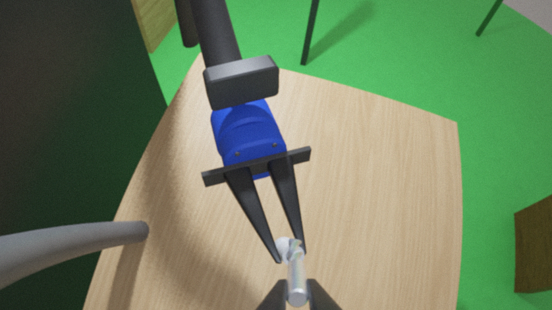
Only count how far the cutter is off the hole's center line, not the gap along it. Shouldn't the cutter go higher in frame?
No
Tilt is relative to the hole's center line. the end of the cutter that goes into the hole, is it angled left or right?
right
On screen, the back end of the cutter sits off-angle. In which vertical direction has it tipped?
Down
